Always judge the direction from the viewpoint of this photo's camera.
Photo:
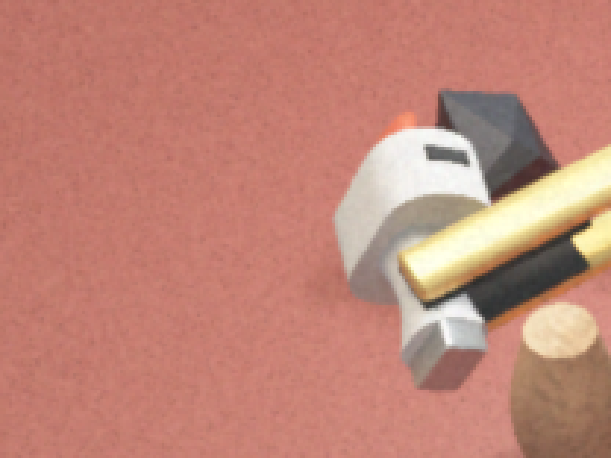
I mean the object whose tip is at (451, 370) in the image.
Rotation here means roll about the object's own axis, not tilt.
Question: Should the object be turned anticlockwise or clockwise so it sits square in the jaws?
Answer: anticlockwise
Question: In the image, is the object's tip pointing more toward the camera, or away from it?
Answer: toward
